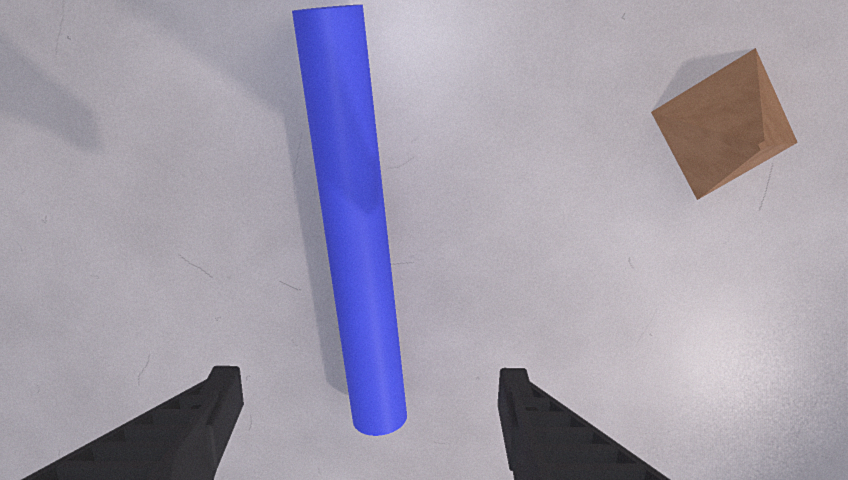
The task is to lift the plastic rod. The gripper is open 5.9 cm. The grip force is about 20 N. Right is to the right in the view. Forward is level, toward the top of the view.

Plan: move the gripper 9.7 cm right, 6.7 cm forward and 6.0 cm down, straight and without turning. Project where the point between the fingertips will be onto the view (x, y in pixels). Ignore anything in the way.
(723, 58)

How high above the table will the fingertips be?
-0.2 cm

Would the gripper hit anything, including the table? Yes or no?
Yes

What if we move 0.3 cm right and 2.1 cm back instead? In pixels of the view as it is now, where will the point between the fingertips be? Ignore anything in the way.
(385, 457)

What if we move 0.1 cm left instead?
(366, 386)

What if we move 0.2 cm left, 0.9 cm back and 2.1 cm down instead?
(368, 368)

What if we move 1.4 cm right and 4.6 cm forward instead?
(432, 198)
